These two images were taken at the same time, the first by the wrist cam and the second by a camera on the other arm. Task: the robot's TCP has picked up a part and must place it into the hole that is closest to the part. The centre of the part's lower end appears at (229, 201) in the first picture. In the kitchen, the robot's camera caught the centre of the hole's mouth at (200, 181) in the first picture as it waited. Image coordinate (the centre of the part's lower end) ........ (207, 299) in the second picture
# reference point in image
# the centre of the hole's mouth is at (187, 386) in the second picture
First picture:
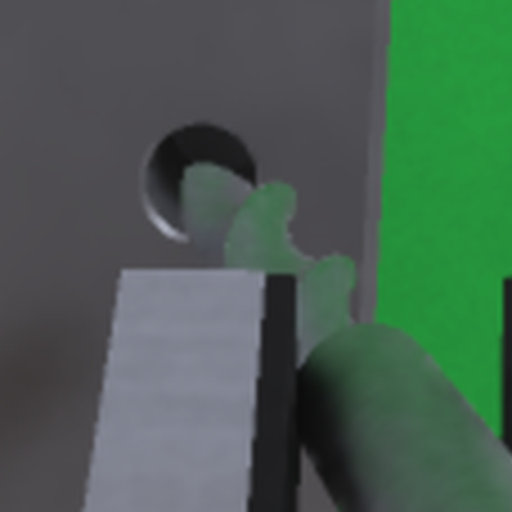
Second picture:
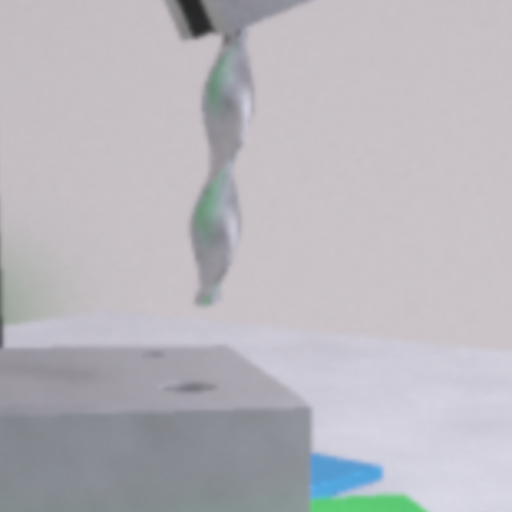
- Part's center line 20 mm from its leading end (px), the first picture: (304, 310)
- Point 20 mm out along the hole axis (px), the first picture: (163, 293)
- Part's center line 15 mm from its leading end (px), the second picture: (221, 168)
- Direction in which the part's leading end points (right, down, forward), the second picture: [-0.18, 0.91, 0.38]
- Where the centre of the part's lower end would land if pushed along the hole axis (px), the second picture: (207, 389)
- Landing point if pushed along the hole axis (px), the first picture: (243, 151)
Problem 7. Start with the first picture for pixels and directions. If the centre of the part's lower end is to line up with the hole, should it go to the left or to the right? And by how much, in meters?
0.002 m left
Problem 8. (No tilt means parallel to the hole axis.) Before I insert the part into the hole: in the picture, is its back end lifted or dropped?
Lifted
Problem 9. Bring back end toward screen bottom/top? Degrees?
Toward screen bottom, 2°
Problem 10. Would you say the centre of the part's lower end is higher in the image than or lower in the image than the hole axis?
Higher
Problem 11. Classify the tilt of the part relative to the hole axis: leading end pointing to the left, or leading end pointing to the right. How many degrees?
13° left
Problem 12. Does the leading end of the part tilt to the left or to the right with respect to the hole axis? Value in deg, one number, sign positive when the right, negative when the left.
-13
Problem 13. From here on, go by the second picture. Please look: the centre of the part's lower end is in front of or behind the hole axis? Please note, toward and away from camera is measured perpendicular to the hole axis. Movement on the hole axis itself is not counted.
In front
